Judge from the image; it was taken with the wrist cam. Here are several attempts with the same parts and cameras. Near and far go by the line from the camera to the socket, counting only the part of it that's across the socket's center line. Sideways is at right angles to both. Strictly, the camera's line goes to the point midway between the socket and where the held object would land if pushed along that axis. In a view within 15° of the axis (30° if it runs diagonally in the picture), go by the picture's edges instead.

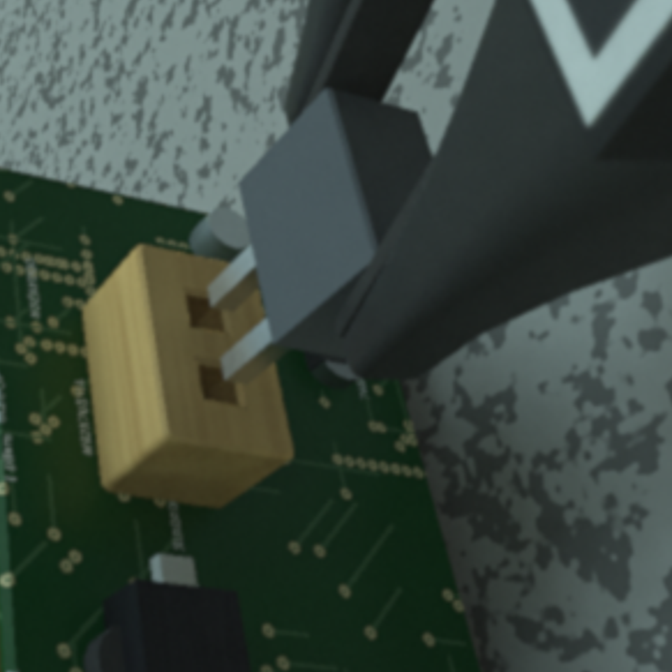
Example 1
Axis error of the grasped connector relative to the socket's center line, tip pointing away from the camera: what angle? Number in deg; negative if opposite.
0
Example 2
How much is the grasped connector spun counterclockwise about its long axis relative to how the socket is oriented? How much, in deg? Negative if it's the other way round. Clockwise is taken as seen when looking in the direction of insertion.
0
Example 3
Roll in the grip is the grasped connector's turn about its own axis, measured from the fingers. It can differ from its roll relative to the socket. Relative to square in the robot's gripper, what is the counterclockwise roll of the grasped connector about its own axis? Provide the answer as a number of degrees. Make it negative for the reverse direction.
0
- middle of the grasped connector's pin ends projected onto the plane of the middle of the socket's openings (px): (214, 345)

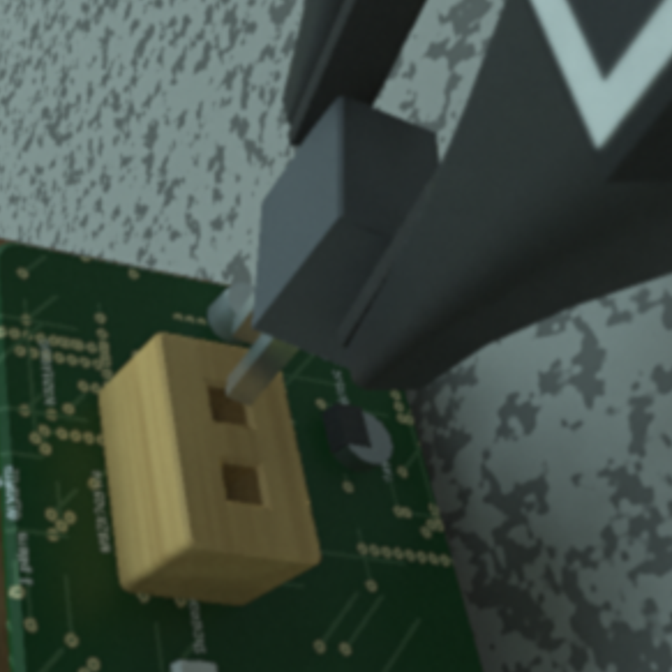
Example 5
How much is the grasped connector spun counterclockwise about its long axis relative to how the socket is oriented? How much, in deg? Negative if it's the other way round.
-19
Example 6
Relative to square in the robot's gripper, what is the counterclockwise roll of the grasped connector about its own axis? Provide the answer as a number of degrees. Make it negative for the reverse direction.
-19
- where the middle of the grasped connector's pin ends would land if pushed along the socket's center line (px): (221, 378)

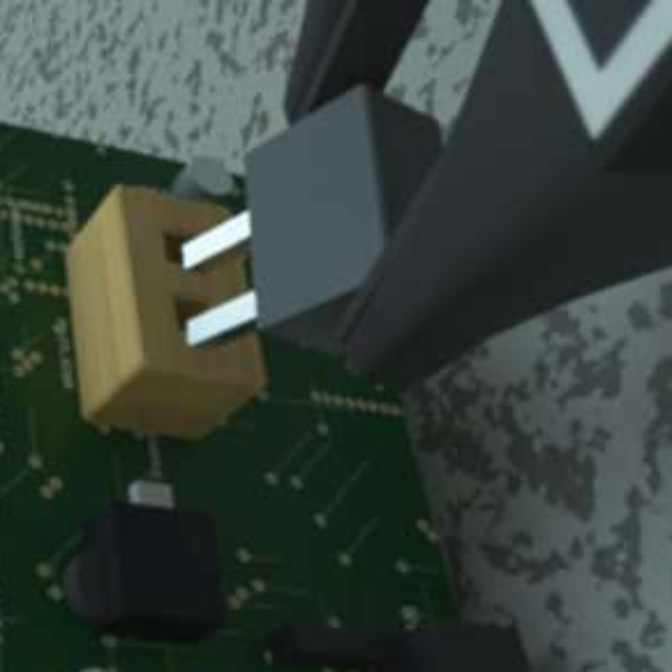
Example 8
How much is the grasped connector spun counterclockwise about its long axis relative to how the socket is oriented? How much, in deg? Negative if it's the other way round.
0
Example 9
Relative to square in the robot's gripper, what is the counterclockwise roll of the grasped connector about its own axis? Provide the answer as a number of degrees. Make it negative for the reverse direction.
+1
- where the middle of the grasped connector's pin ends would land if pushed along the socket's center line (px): (180, 313)

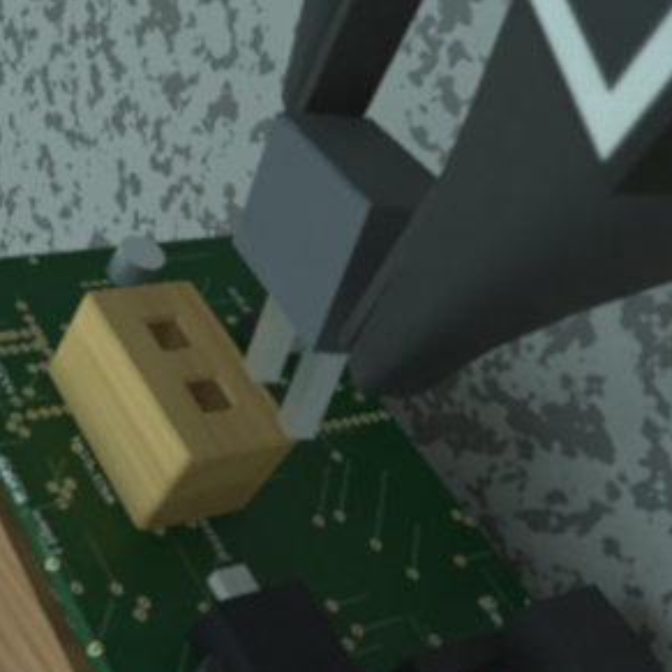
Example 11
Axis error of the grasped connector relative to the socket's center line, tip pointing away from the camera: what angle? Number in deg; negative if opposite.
-7
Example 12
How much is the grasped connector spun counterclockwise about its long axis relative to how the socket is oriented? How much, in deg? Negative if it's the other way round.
-16
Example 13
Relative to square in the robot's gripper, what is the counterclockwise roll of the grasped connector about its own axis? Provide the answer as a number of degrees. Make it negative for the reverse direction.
+4
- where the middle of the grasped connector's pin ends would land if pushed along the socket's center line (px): (242, 446)

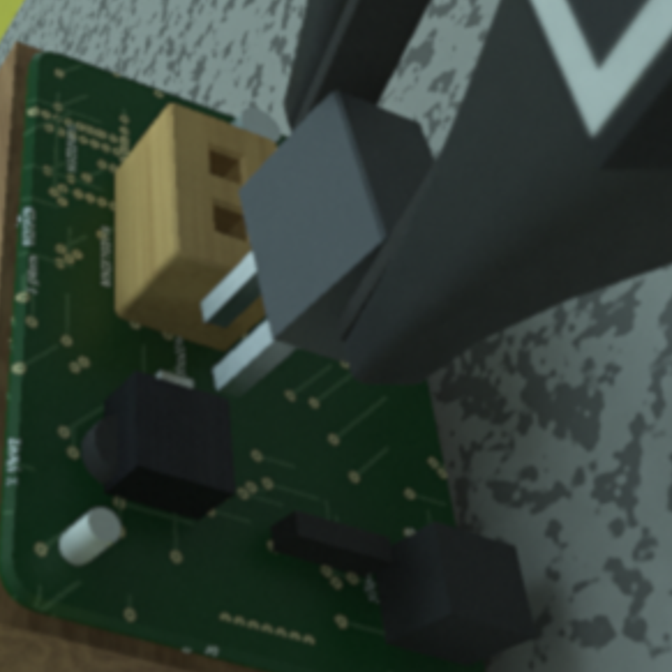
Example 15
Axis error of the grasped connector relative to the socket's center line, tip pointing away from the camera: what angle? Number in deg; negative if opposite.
-5
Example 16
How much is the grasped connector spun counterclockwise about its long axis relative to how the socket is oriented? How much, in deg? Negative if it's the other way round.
+3
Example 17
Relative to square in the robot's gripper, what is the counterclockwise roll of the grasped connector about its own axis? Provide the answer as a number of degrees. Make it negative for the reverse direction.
-5
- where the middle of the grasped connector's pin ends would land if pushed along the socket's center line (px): (216, 351)

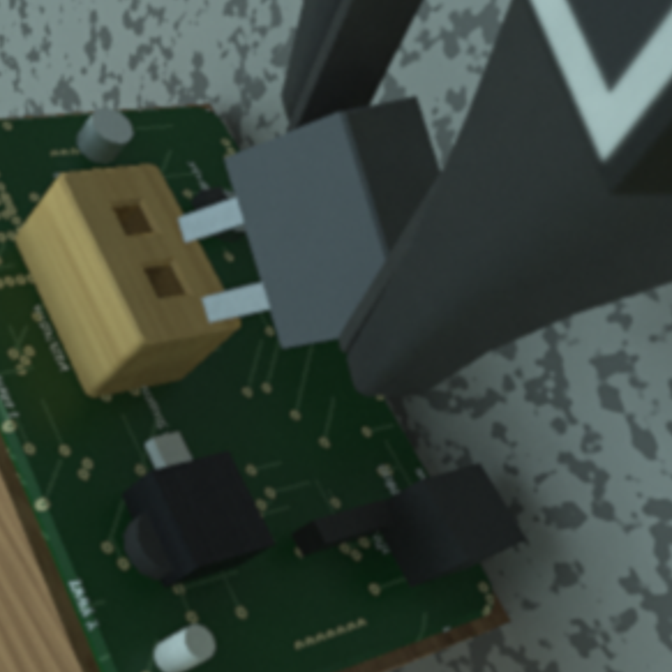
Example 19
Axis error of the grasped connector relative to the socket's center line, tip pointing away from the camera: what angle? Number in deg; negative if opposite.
+11
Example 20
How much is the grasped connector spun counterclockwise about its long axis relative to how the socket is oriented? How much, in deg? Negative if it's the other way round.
+6
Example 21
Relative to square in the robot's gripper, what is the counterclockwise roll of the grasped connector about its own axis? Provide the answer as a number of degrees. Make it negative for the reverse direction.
+28
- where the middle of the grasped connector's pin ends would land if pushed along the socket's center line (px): (151, 319)
